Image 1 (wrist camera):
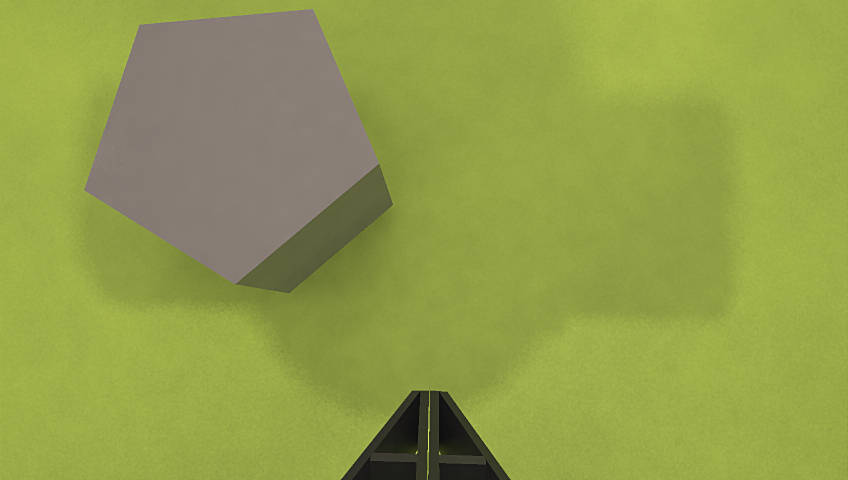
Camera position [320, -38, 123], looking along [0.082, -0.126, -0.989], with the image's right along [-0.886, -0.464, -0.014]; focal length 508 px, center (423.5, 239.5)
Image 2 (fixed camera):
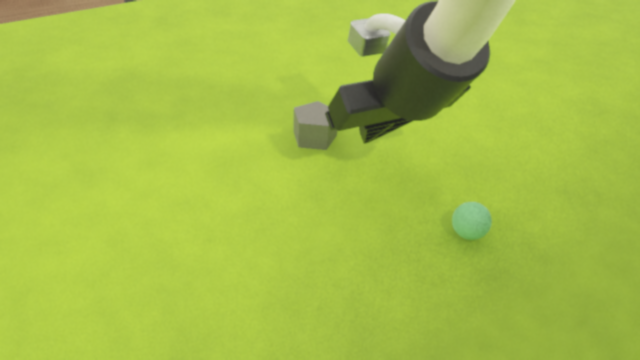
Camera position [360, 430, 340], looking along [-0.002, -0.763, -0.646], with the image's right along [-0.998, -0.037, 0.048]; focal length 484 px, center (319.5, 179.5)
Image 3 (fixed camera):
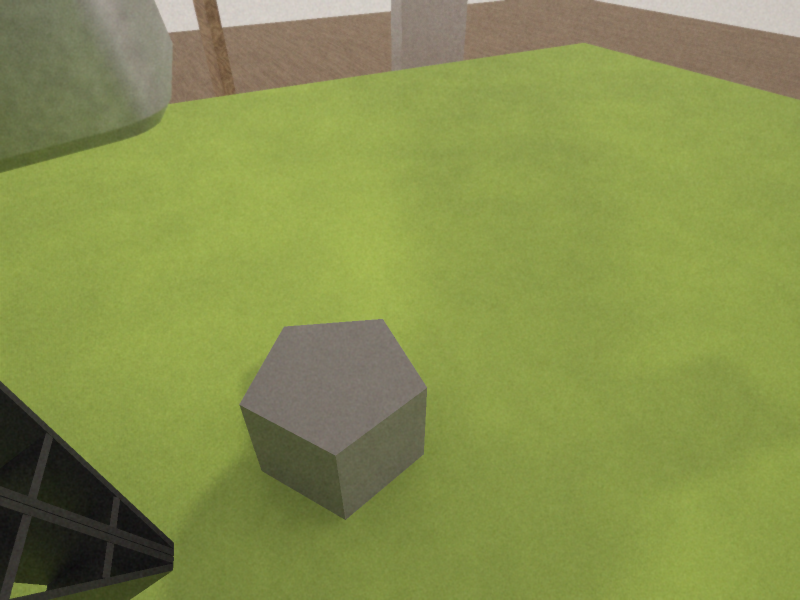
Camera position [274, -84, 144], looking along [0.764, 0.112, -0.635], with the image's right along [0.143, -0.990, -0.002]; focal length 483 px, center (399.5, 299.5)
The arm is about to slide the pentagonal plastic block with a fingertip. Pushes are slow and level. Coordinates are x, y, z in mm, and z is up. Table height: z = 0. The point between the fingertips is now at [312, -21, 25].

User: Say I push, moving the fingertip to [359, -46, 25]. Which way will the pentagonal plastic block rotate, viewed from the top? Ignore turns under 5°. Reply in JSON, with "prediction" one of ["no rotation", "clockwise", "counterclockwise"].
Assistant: {"prediction": "no rotation"}
